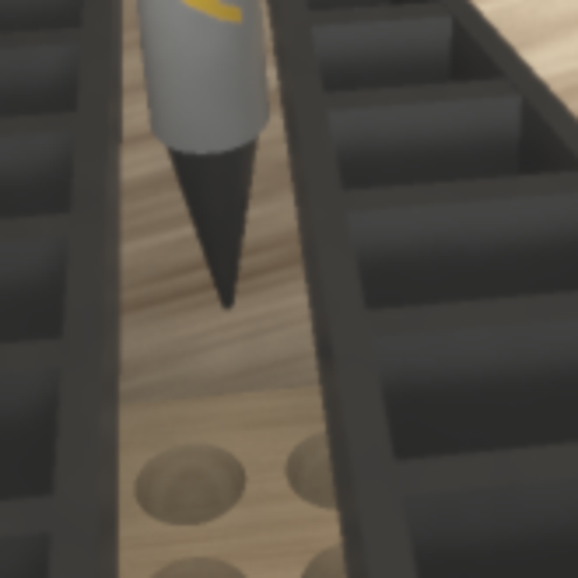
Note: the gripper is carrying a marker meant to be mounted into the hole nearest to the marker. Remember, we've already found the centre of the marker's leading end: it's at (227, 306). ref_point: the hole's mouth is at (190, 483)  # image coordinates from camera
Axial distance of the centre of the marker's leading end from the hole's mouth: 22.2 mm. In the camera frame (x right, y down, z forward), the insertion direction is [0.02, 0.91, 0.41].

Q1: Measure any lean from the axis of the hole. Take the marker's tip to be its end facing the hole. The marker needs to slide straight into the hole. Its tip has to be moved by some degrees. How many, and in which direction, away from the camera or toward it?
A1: 2 degrees, toward the camera.
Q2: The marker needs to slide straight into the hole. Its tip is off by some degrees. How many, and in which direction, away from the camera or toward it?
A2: 2 degrees, away from the camera.
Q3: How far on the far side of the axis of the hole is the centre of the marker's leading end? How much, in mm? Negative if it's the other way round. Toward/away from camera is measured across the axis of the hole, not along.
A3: 0.5
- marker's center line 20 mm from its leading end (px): (212, 143)
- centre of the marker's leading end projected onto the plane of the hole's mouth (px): (238, 474)
